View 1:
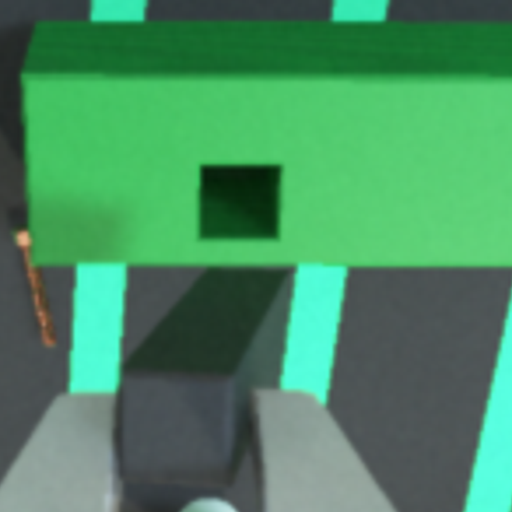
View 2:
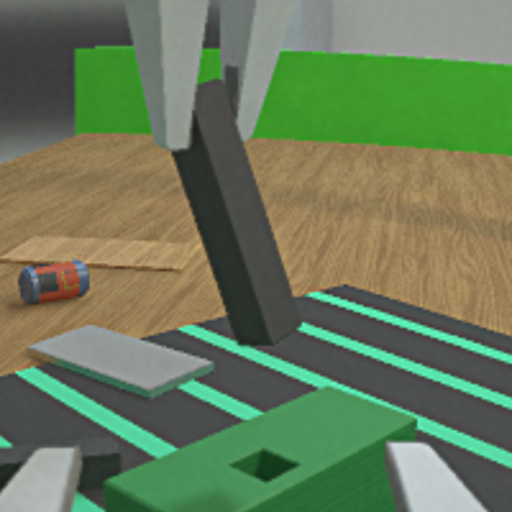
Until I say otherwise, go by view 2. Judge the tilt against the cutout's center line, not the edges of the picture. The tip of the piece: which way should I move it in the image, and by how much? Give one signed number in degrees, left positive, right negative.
19.5°
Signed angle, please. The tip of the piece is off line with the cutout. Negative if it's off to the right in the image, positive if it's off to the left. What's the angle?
-19.5°
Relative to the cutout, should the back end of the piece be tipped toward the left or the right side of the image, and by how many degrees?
Toward the right side, 19.5 degrees
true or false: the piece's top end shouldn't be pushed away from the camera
true
